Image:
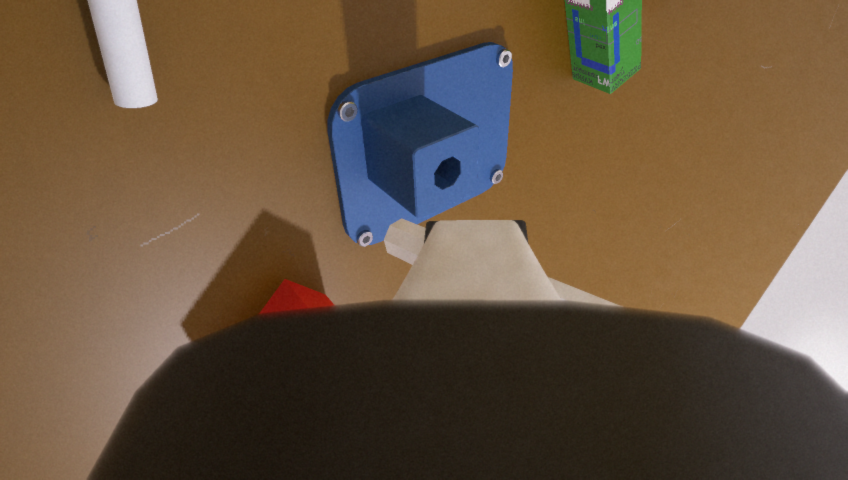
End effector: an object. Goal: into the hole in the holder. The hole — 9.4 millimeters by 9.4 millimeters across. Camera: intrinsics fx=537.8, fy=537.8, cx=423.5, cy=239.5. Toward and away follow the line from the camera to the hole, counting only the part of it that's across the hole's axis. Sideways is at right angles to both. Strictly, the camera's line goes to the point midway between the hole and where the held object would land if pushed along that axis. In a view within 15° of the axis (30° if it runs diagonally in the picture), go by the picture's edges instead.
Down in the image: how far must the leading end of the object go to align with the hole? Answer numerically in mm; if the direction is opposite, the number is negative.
-21.1
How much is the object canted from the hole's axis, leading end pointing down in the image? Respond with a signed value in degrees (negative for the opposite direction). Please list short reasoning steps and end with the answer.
Leading end at (399, 237)
10 mm back along its center line: (426, 249)
If it were straight, that would be at (423, 258)
The difference has a component of 9.0 px up in the image
At about 4.21 px/mm, that's 9.0 / 4.21 = 2.1 mm
Its rear end leans asin(2.1 / 10) = 12° that way, so its leading end points down in the image
Final answer: 12
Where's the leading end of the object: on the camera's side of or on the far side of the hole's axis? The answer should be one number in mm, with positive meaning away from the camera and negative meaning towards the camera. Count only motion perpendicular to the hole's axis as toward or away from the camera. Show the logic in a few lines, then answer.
Leading end at (399, 237), hole at (448, 173)
Gap along the axis ≈ 11.4 mm
Pushed straight in, it lands at (375, 216)
Its miss has a component of 32.4 px towards the camera
Scale that way ≈ 2.53 px/mm
Offset = 32.4 / 2.53 = 12.8 mm
Final answer: -12.8
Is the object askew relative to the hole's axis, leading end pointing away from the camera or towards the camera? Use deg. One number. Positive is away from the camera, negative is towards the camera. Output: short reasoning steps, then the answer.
If it were straight, the object would be seen about 49° from end-on
It's seen about 43° from end-on
Its rear end leans 49 - 43 = 6° towards the camera, so its leading end points away from the camera
Final answer: 6
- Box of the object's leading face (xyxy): [384, 219, 414, 255]
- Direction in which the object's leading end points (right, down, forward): [-0.65, -0.28, 0.70]
